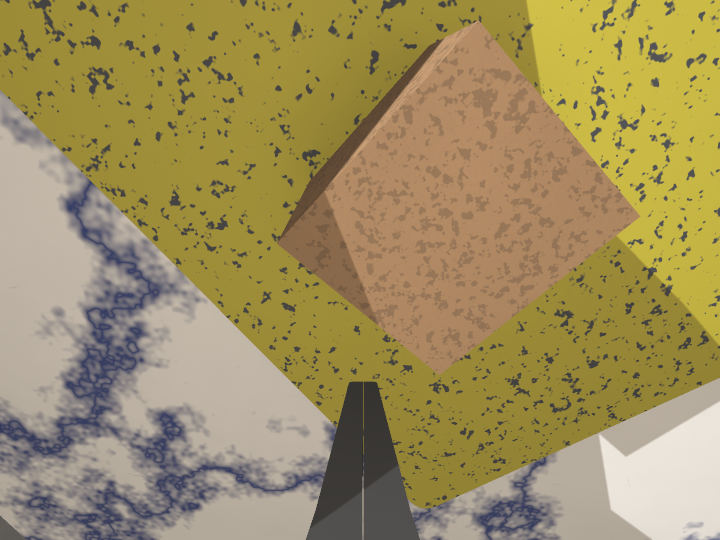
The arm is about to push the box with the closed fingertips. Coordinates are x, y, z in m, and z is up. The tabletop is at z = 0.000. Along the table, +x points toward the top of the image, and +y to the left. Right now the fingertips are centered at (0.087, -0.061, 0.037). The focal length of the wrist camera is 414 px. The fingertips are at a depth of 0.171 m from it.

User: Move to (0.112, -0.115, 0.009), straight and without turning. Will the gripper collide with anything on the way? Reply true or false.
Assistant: false

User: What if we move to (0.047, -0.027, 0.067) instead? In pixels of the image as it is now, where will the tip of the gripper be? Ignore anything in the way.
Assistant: (273, 521)

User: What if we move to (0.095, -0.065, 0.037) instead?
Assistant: (370, 374)

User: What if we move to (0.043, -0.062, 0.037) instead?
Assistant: (363, 465)

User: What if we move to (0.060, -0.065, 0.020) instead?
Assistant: (370, 409)

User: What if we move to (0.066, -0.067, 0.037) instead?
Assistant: (374, 428)

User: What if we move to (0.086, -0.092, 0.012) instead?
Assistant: (427, 354)

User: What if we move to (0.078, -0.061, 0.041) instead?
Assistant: (362, 413)
